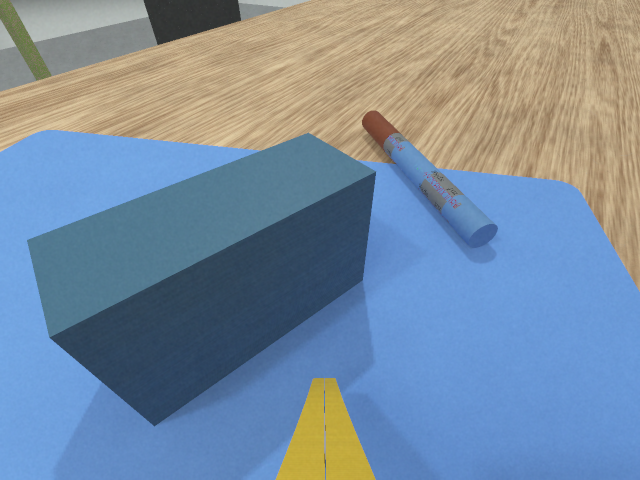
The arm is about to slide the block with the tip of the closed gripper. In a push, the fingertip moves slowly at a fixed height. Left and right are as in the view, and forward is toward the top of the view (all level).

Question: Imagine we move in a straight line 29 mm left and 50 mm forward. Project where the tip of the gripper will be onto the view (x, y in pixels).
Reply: (252, 266)

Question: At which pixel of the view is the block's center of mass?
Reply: (238, 265)

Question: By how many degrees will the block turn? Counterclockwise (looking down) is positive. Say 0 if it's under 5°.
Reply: 21

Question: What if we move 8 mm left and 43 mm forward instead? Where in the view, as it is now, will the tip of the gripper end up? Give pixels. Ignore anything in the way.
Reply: (303, 278)

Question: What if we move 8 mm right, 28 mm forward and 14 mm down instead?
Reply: (343, 330)

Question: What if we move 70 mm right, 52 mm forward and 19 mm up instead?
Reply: (506, 227)

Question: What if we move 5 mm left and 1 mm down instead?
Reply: (308, 389)

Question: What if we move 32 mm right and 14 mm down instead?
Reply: (418, 403)
